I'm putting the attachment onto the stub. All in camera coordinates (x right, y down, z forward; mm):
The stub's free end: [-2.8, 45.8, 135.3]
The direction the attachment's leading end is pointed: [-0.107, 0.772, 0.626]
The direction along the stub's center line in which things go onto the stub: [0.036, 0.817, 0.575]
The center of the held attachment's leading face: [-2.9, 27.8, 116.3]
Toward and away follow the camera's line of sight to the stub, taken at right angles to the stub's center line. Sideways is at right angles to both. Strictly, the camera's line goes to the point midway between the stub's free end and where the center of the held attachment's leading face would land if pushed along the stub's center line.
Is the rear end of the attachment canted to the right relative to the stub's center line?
yes

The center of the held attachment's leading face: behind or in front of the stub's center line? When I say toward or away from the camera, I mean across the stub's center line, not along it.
in front

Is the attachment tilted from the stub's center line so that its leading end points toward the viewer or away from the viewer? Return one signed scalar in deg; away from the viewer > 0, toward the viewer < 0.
+5

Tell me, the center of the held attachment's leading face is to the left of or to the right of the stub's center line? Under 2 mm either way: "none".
none
